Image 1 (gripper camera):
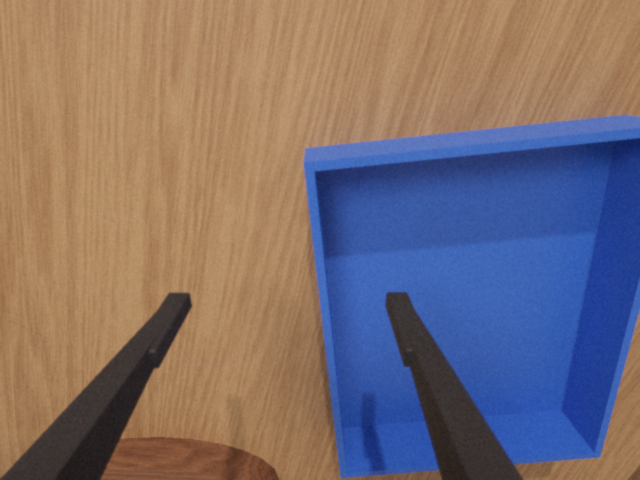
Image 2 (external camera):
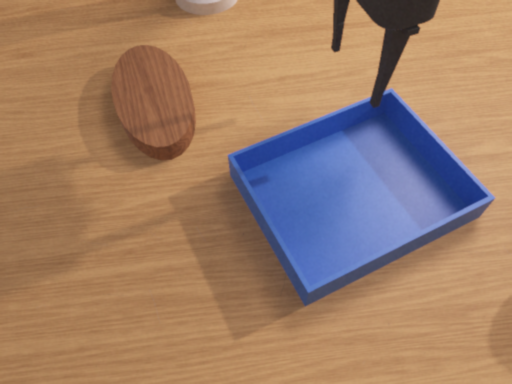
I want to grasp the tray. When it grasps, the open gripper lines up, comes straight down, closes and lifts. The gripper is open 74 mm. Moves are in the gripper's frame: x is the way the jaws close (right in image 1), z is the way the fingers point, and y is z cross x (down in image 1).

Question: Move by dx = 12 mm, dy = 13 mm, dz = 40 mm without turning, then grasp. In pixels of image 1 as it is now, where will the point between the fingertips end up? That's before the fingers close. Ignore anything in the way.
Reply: (318, 279)

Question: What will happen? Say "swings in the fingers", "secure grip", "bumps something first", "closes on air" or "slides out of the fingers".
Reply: secure grip

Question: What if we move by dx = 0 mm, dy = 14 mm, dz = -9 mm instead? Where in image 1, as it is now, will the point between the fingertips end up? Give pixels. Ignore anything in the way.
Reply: (288, 345)

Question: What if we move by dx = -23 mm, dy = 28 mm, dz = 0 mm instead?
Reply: (235, 357)

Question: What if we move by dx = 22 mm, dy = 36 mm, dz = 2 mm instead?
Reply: (343, 369)

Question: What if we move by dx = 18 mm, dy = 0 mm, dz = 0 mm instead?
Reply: (335, 299)
